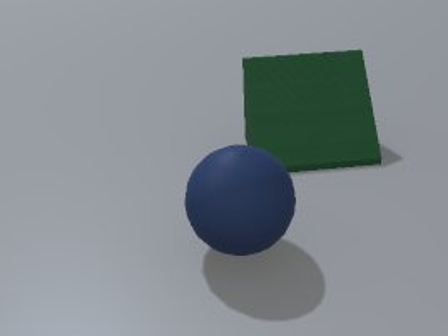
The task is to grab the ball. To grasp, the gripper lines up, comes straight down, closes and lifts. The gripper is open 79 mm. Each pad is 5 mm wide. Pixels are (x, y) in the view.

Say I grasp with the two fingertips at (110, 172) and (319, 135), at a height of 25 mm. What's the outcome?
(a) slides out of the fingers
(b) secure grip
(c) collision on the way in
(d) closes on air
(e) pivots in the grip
d
